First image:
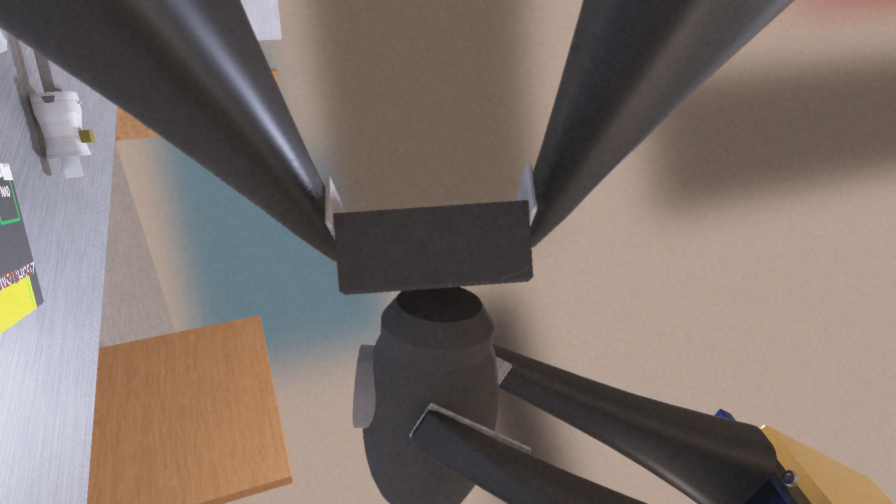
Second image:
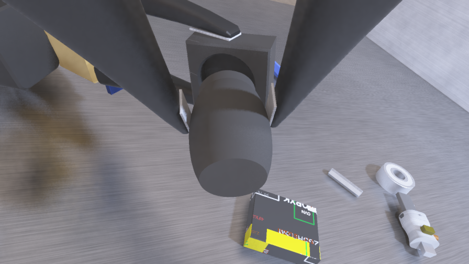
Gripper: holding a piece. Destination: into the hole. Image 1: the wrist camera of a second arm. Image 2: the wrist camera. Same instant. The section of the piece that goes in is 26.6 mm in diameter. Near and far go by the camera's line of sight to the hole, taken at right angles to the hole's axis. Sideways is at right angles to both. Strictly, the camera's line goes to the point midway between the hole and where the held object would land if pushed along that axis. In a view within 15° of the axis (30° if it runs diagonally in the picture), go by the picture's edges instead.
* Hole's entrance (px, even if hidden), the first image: (436, 279)
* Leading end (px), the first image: (439, 301)
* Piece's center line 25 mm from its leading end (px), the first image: (431, 391)
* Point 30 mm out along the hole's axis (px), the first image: (445, 408)
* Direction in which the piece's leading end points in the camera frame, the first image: [0.09, -0.92, -0.37]
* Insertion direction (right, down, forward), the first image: [-0.07, -1.00, -0.05]
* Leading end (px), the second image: (226, 87)
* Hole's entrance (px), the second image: (225, 81)
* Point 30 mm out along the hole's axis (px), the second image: (204, 116)
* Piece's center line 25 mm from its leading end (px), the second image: (229, 124)
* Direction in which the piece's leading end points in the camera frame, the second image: [-0.06, -0.74, 0.67]
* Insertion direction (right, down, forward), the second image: [0.28, -0.62, 0.74]
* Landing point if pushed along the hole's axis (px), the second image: (229, 81)
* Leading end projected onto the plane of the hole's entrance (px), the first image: (437, 278)

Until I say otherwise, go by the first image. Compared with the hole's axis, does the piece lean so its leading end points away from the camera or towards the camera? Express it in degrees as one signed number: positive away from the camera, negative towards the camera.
-19

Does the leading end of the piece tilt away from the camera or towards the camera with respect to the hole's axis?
Towards

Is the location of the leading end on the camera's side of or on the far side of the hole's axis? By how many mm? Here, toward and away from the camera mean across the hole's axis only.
2.1 mm to the far side

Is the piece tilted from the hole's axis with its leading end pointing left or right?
Right

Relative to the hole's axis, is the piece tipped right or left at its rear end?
Left

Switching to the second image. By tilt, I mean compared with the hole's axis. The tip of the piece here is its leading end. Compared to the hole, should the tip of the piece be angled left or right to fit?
Right.
